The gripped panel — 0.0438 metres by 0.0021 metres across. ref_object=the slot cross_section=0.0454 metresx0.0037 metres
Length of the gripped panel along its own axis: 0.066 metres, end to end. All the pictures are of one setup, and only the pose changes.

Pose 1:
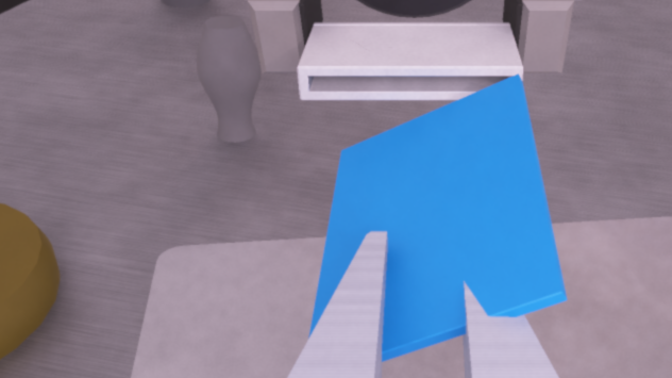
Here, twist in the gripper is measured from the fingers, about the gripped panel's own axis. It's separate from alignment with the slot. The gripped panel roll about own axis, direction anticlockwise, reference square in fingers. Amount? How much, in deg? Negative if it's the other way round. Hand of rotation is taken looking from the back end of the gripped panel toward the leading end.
27
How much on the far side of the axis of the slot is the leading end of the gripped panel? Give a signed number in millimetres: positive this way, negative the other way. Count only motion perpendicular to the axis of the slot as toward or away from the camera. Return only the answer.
5.8
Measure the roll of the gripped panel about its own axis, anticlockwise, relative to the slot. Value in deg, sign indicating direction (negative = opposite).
27
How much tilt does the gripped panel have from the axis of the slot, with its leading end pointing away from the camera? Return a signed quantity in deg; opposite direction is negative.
-5
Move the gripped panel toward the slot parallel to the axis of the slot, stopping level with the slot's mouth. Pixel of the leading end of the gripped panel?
(428, 108)

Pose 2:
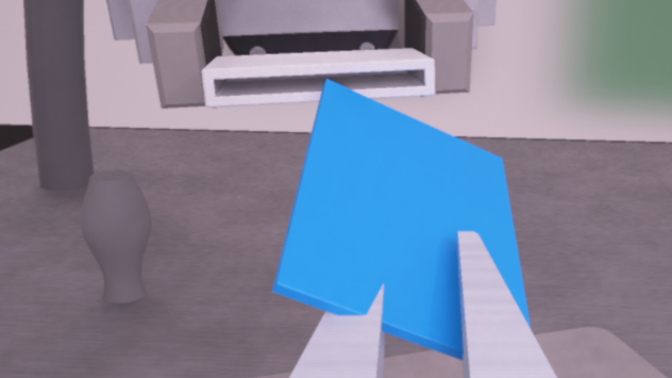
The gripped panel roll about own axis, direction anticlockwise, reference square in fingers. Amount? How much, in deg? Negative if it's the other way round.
-27
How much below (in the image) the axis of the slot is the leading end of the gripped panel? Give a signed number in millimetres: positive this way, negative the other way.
9.2
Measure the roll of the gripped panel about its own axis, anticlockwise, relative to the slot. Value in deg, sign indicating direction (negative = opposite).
-27
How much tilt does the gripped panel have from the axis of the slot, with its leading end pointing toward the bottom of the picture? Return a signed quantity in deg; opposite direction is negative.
-19
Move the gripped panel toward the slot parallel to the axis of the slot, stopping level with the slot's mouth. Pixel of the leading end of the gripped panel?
(414, 122)

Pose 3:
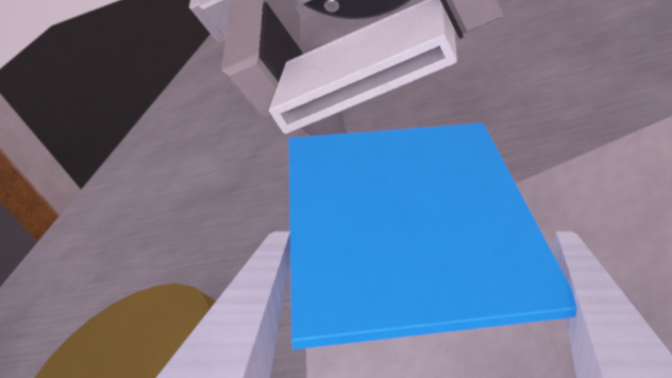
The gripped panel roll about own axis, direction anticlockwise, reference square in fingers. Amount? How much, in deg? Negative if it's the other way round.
0
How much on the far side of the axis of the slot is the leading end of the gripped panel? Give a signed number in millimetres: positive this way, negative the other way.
-2.0
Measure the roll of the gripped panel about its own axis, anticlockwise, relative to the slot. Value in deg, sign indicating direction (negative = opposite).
-25
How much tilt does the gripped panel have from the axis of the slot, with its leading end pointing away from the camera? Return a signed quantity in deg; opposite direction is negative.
5
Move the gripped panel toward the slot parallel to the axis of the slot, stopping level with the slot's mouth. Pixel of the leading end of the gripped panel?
(391, 83)

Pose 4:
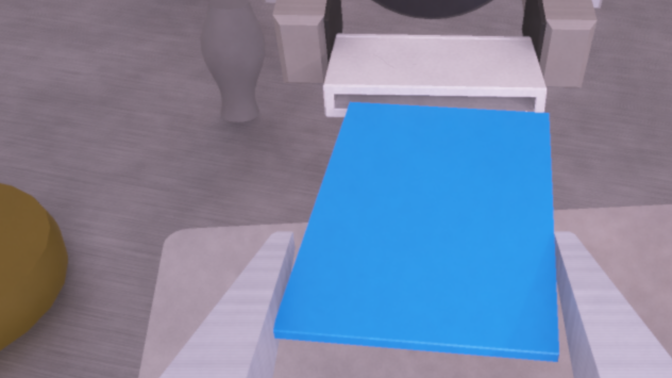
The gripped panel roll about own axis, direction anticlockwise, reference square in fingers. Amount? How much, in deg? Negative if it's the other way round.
0
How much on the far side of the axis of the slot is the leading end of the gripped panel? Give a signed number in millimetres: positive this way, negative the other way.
-0.3
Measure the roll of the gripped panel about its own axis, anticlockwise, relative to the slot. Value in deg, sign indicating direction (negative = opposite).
1
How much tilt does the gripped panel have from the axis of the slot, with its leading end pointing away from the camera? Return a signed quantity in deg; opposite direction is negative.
-5
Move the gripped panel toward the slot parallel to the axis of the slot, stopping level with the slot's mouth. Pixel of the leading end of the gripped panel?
(447, 101)

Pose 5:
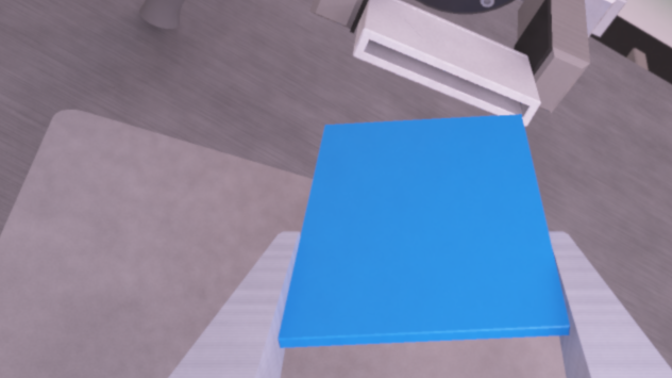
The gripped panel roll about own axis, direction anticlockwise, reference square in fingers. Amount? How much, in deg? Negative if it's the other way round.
4
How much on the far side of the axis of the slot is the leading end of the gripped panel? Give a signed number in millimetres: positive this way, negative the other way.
-3.1
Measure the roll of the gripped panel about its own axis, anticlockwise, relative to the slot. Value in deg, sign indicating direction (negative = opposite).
28
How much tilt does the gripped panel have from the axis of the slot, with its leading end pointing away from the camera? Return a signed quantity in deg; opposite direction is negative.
0
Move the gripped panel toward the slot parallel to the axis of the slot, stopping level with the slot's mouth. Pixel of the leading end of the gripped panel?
(423, 70)

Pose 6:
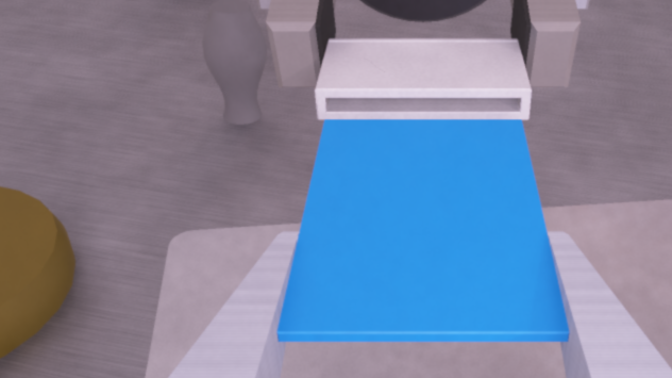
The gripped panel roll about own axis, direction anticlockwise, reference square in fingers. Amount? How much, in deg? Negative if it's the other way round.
0
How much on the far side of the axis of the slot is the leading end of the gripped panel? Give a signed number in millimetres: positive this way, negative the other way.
0.0
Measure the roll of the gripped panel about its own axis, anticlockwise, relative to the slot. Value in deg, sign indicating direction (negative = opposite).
0
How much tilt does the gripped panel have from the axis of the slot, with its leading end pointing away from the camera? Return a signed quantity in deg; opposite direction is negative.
0
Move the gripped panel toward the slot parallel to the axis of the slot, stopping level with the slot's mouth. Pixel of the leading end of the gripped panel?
(423, 105)

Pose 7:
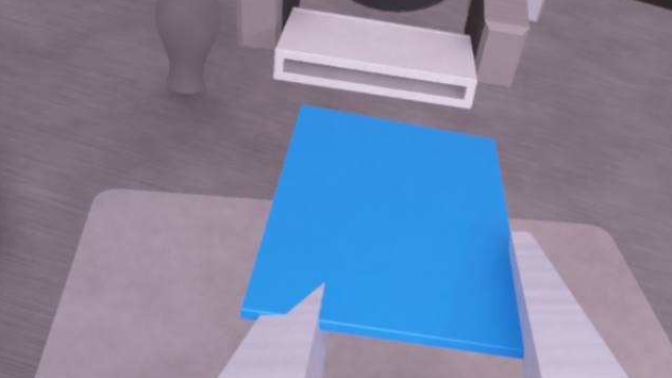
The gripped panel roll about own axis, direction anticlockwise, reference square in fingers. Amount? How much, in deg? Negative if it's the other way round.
-12
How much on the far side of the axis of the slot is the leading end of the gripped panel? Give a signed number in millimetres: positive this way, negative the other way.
0.6
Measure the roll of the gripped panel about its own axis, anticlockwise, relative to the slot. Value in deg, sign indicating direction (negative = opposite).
-2
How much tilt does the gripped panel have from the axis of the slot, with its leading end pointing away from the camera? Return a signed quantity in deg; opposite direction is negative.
0
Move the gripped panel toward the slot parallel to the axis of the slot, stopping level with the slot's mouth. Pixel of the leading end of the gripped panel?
(400, 84)

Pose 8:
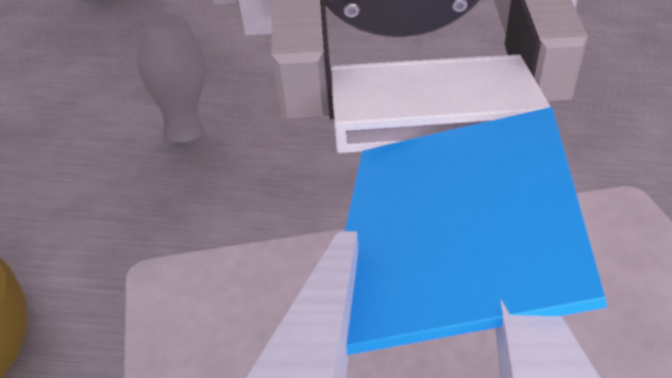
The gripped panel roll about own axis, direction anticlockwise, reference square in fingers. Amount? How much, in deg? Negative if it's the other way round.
15
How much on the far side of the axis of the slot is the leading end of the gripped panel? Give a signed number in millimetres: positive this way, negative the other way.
-0.8
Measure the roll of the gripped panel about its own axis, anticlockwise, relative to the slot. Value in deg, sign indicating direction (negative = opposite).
15
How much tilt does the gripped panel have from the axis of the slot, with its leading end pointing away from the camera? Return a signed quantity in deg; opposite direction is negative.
7
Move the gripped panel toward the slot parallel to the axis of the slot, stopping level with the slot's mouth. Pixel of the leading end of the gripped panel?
(453, 125)
